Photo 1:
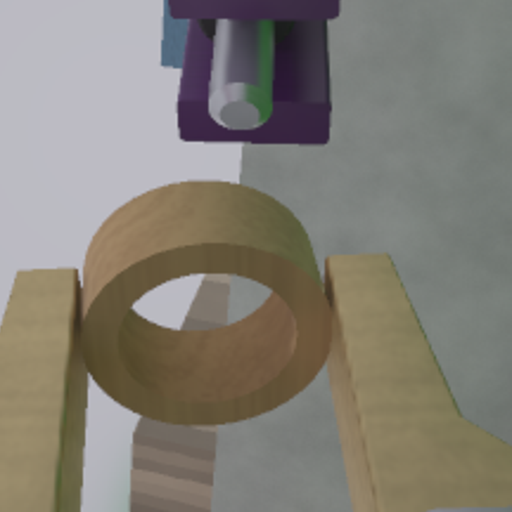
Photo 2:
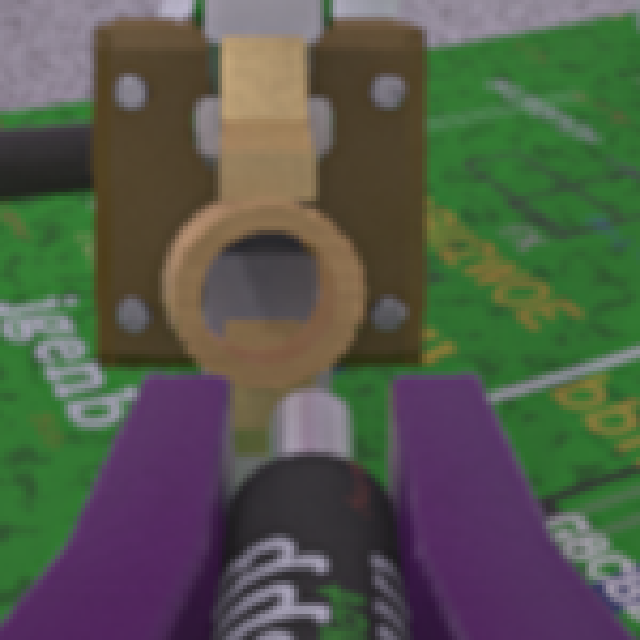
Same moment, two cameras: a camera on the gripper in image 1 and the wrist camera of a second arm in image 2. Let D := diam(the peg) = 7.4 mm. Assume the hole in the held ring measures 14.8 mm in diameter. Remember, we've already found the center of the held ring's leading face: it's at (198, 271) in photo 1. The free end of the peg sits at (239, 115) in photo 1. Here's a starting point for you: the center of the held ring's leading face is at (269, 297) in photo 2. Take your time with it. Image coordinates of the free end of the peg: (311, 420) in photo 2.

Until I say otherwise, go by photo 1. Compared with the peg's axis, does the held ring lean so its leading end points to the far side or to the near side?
Far side

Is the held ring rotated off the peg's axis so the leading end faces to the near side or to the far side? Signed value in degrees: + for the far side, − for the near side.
12

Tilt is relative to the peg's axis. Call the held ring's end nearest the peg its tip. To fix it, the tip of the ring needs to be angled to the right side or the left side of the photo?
It needs to be angled to the right side.

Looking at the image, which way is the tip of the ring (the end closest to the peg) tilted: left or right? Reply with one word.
left

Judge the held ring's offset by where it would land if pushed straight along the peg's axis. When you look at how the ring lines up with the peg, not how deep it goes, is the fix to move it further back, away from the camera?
Yes

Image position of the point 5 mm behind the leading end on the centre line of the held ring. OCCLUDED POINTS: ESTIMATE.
(203, 310)

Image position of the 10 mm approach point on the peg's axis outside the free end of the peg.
(235, 178)

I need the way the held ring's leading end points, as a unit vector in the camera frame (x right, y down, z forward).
[-0.02, -0.53, 0.85]

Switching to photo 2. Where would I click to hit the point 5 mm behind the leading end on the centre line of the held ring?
(261, 289)

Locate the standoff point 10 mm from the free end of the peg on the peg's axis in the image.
(311, 377)

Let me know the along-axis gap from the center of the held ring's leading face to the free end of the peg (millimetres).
25.9 mm

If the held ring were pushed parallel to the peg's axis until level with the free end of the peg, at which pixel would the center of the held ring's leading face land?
(261, 394)

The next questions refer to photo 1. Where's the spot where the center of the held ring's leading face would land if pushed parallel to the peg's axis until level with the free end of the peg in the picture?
(215, 85)

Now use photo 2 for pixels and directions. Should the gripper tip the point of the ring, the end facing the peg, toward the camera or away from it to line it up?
Away from it
